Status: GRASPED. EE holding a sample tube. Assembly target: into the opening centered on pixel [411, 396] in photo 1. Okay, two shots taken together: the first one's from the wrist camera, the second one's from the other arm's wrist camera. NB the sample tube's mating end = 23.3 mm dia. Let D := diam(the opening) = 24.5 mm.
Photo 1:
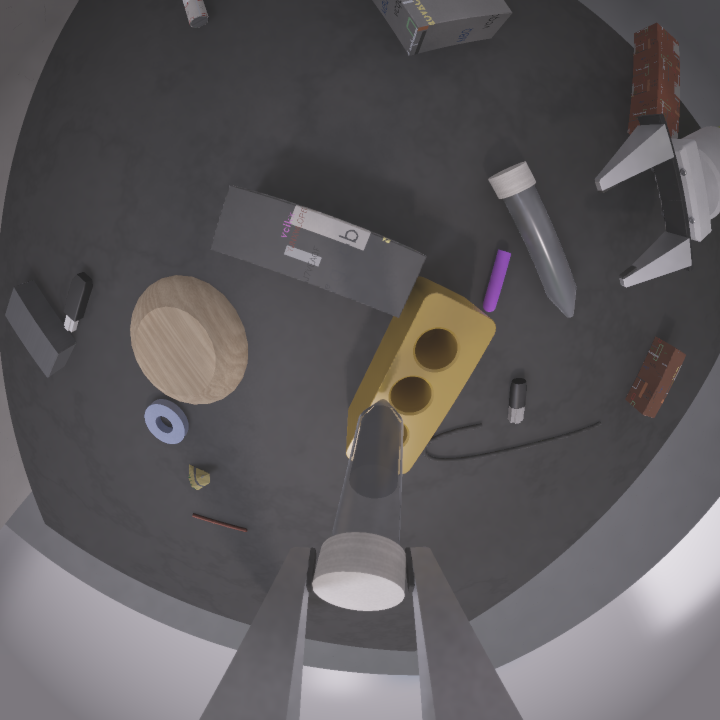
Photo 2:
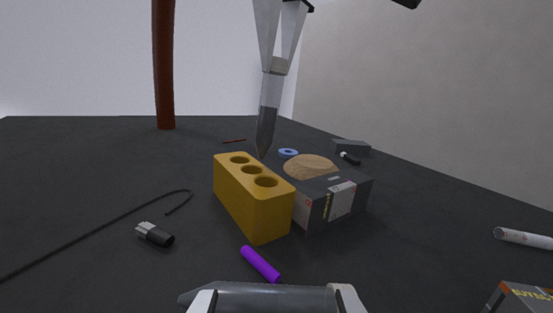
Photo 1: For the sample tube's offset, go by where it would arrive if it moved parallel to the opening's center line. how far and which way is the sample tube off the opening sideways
17 mm left
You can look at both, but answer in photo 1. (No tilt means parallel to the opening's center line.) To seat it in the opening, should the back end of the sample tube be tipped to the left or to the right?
right
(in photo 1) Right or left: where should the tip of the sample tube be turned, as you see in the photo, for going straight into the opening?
left
